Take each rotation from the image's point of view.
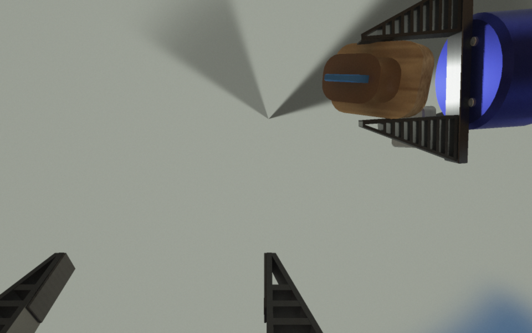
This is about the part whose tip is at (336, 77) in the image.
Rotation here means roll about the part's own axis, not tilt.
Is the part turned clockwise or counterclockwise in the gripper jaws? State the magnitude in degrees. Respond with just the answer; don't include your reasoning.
Clockwise, 10 deg
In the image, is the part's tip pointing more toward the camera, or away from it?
Toward
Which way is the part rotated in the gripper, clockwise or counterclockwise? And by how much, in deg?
Clockwise, 10 deg
